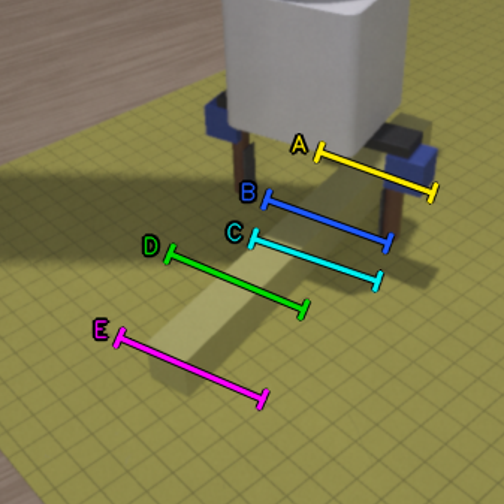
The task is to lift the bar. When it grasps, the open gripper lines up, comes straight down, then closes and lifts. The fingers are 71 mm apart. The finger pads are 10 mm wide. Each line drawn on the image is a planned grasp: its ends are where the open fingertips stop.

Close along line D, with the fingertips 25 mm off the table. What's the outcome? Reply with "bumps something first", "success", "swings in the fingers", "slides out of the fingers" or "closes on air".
closes on air
